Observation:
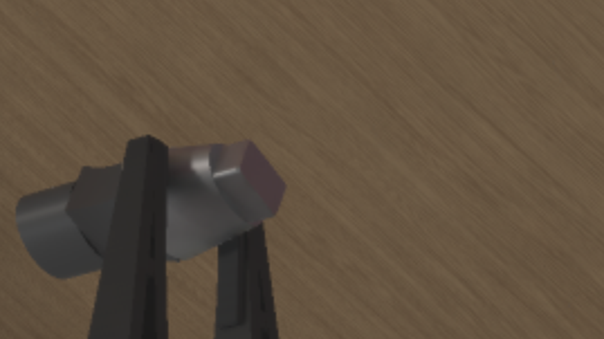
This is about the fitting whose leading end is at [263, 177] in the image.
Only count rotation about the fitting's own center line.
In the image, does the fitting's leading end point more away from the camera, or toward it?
Toward
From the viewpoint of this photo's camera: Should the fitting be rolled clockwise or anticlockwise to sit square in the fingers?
Anticlockwise
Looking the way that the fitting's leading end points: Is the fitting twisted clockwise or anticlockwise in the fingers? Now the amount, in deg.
25° anticlockwise
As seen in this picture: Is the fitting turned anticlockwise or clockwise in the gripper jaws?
Clockwise
